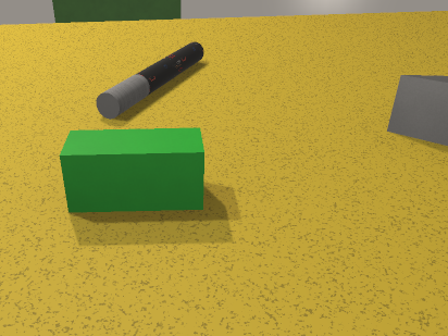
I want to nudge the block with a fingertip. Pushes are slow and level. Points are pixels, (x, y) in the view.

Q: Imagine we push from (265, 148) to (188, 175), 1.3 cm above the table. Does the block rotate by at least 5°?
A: Yes.
